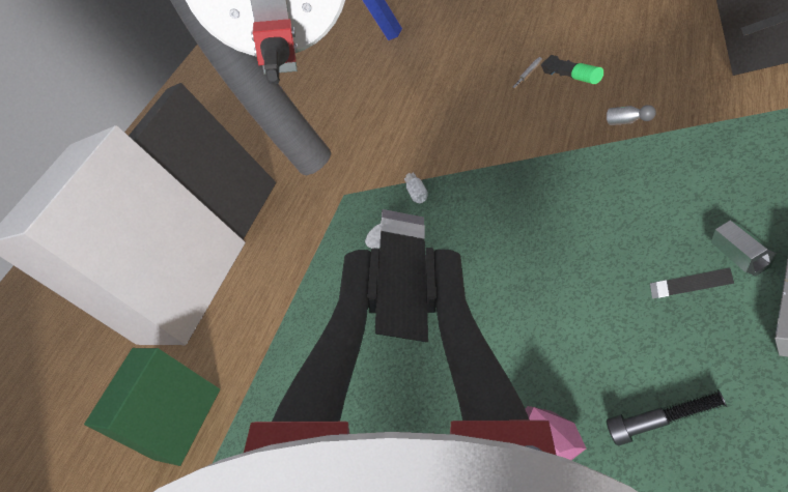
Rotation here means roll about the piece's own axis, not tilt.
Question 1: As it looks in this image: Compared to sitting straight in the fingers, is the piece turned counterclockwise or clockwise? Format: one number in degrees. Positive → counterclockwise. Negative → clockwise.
-13.9

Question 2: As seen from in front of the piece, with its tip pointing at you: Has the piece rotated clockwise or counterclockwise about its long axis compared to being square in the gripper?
Counterclockwise

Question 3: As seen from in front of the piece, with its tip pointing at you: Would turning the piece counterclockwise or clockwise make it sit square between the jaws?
Clockwise

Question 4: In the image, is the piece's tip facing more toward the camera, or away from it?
Away
